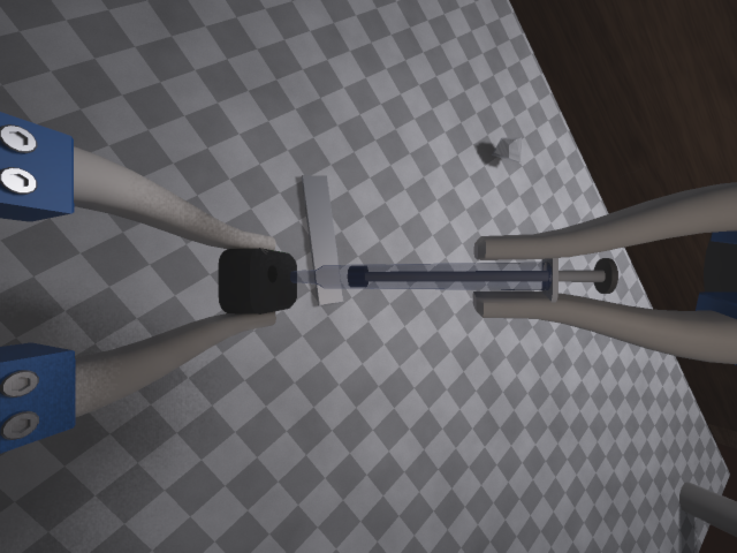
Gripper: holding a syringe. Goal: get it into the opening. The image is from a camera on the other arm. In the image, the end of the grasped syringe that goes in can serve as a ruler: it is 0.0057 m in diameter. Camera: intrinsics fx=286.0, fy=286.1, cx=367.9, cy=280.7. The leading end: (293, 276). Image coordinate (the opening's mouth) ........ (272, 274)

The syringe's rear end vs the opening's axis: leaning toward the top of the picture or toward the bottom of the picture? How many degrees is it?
0°
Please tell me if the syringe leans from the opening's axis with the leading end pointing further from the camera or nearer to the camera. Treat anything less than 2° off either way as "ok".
ok
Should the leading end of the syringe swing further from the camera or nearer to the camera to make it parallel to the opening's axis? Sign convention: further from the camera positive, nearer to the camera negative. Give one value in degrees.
-1
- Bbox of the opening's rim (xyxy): [267, 265, 277, 282]
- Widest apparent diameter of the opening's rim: 17 px
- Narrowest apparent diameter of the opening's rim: 10 px
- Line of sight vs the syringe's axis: 61°
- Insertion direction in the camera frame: [-0.97, 0.00, 0.23]
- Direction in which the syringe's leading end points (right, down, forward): [-0.97, 0.00, 0.25]
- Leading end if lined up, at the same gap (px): (293, 273)
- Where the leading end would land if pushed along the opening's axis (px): (272, 276)
